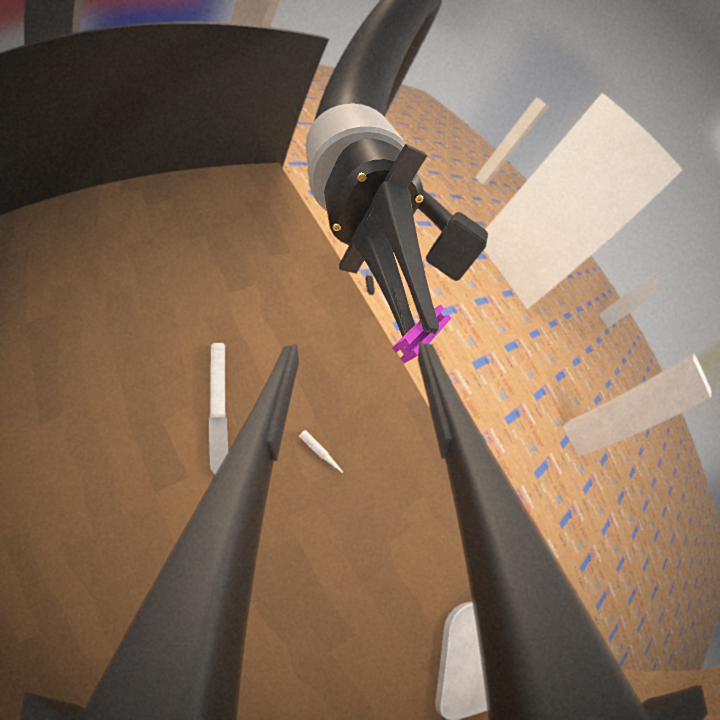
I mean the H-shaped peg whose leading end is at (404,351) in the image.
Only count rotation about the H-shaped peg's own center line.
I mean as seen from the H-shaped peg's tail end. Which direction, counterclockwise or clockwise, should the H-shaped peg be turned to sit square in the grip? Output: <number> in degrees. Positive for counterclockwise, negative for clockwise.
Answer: -13
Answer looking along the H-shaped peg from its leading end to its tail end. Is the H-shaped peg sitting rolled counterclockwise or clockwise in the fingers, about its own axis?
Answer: Clockwise
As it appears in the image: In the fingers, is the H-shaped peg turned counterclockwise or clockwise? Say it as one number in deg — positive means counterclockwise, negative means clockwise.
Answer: -13
